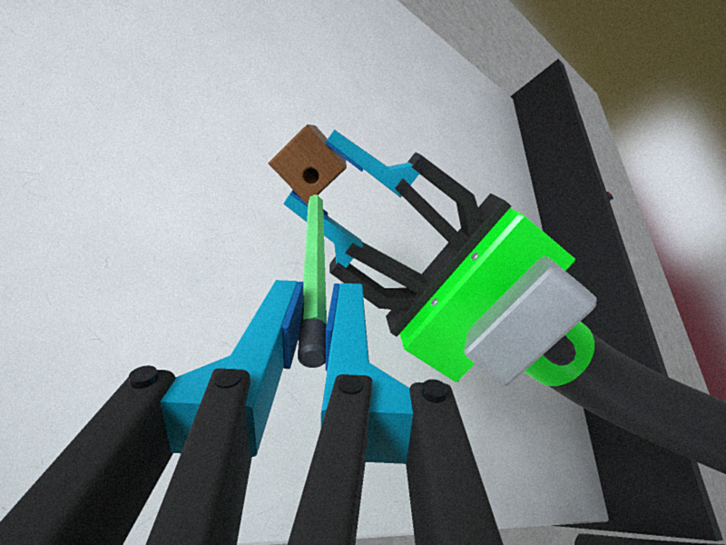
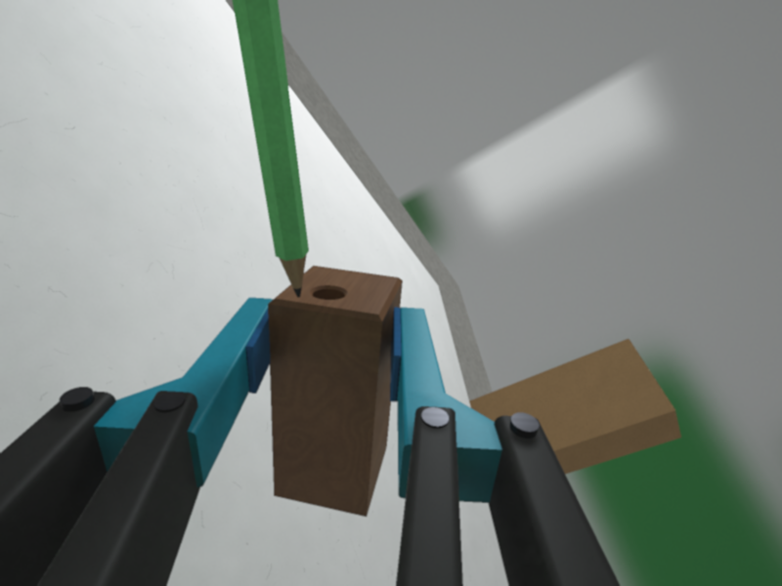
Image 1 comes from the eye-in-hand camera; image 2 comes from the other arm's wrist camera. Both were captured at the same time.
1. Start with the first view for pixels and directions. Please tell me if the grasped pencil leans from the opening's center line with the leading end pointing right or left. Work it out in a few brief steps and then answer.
Leading end at [315, 194]
50 mm back along its center line: [315, 233]
If it were straight, that would be at [306, 213]
The difference has a component of 7.0 px right
At about 2.5 px/mm, that's 7.0 / 2.5 = 2.8 mm
Its rear end leans asin(2.8 / 50) = 3° that way, so its leading end points left
So: left
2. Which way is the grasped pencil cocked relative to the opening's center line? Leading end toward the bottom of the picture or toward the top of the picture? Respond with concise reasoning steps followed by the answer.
Leading end at [315, 194]
50 mm back along its center line: [315, 233]
If it were straight, that would be at [306, 213]
The difference has a component of 19.8 px toward the bottom of the picture
At about 2.45 px/mm, that's 19.8 / 2.45 = 8.1 mm
Its rear end leans asin(8.1 / 50) = 9° that way, so its leading end points toward the top of the picture
So: up
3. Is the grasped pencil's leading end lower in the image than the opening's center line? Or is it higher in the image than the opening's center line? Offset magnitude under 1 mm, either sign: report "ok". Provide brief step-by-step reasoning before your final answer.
Leading end at [315, 194], opening at [311, 176]
Gap along the axis ≈ 1.3 mm
Pushed straight in, it lands at [315, 194]
Its miss has a component of 18.3 px toward the bottom of the picture
Scale that way ≈ 1.98 px/mm
Offset = 18.3 / 1.98 = 9.2 mm
So: lower
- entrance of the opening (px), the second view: [328, 292]
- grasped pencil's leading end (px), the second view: [298, 296]
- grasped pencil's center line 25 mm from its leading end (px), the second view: [283, 192]
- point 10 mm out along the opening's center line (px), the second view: [329, 254]
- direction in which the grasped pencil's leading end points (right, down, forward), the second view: [0.02, 0.86, 0.51]
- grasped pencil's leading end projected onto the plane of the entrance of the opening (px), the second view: [298, 302]
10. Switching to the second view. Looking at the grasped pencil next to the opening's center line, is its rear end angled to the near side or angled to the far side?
near side
